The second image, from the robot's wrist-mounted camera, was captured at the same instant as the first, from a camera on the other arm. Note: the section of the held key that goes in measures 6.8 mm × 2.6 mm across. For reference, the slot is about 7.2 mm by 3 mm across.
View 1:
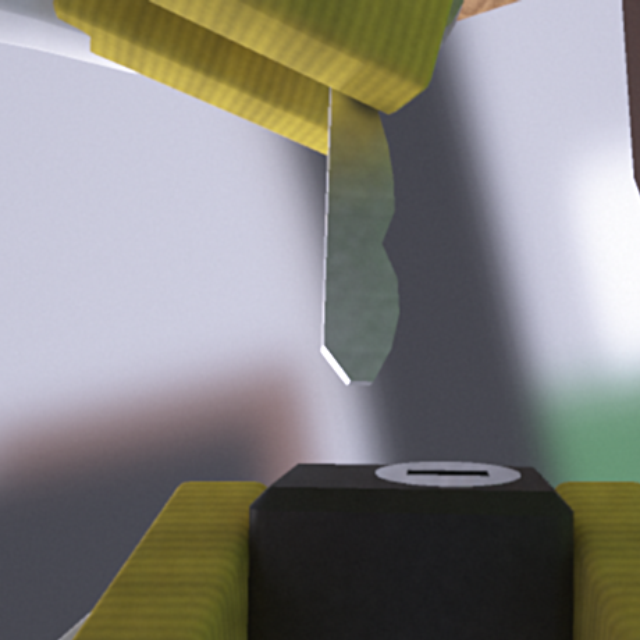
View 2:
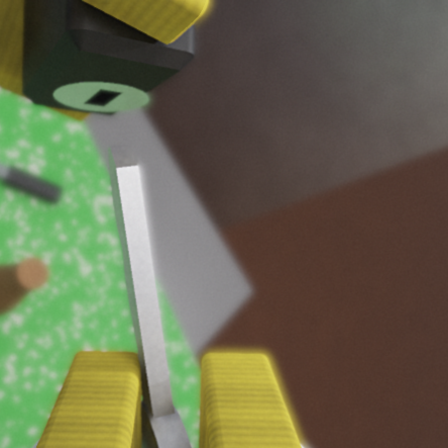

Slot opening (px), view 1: [447, 473]
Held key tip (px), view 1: [360, 383]
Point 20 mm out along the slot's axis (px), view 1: [449, 248]
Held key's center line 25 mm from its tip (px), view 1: [365, 123]
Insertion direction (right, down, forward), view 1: [-0.01, 1.00, -0.02]
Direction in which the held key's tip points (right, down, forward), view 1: [-0.01, 0.98, -0.19]
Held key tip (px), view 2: [118, 145]
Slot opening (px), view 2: [102, 98]
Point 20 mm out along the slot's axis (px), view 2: [99, 247]
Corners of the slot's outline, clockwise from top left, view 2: [83, 103], [100, 88], [122, 92], [103, 106]
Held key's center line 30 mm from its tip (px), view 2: [155, 389]
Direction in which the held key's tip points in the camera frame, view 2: [-0.14, -0.99, -0.06]
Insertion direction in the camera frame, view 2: [0.01, -1.00, 0.01]
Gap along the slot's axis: 7.9 mm
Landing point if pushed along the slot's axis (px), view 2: [119, 79]
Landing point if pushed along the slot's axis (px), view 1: [359, 472]
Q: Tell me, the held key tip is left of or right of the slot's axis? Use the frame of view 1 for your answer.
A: Left
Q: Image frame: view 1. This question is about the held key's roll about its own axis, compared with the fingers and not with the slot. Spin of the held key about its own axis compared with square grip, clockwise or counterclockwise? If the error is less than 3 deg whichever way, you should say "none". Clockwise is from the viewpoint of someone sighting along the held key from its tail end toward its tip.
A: Clockwise
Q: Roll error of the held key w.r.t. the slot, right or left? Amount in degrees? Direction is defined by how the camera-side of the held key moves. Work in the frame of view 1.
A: Right, 12 deg
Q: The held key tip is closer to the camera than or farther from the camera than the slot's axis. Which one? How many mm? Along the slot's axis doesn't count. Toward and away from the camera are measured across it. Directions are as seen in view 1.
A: Closer, 0.2 mm
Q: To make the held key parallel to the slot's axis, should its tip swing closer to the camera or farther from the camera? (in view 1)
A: Farther
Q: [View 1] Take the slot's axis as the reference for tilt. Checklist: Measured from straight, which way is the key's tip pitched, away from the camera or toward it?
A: The tip is pitched 10° toward the camera.
